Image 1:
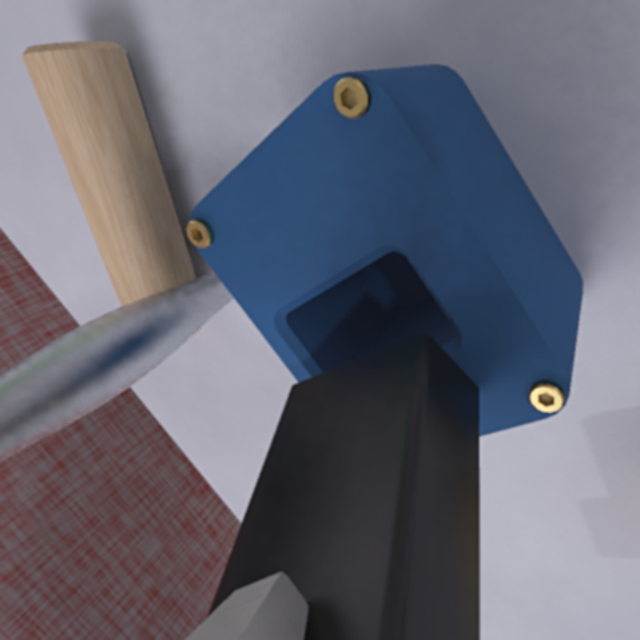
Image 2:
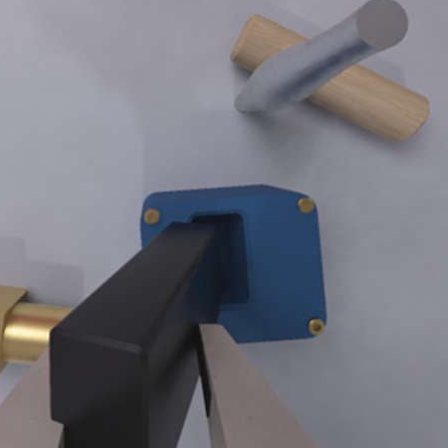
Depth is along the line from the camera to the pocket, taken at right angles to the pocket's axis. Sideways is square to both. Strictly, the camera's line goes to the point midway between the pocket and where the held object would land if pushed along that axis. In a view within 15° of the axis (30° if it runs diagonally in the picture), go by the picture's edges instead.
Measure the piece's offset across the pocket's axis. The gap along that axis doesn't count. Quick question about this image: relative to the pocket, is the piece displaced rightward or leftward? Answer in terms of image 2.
It's displaced leftward.
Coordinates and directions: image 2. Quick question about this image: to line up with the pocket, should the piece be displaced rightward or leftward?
It should be displaced rightward.
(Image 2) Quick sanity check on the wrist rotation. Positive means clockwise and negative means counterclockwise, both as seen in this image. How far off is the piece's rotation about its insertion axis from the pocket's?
5°
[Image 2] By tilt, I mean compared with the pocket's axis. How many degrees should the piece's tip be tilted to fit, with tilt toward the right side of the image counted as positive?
-20°
